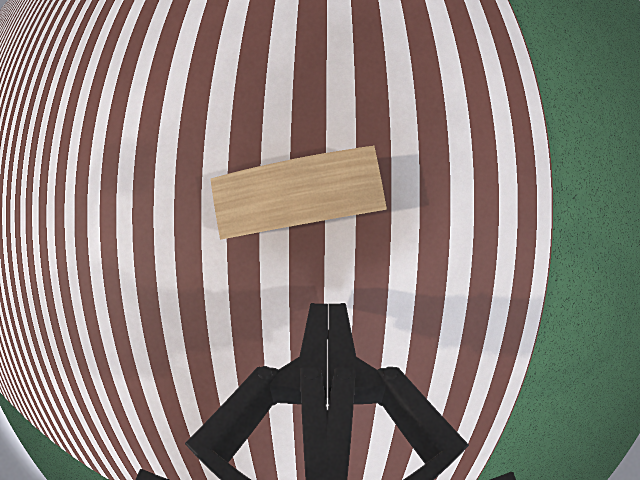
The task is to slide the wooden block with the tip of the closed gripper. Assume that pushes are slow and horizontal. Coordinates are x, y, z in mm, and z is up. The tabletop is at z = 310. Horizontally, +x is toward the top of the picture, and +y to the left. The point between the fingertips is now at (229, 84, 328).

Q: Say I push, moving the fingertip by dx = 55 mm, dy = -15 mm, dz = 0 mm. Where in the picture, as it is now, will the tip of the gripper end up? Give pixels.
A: (361, 191)

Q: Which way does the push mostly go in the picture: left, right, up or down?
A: up

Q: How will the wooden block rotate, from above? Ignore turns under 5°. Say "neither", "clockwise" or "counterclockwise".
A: counterclockwise

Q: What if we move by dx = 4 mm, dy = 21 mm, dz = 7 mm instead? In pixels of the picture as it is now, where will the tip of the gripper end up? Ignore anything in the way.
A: (280, 308)

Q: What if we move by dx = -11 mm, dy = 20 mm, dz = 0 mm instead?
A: (286, 332)

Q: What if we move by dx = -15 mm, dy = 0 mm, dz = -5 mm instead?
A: (327, 336)

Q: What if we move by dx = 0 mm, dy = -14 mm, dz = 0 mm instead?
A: (359, 312)

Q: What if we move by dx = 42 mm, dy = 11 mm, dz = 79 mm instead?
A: (255, 223)
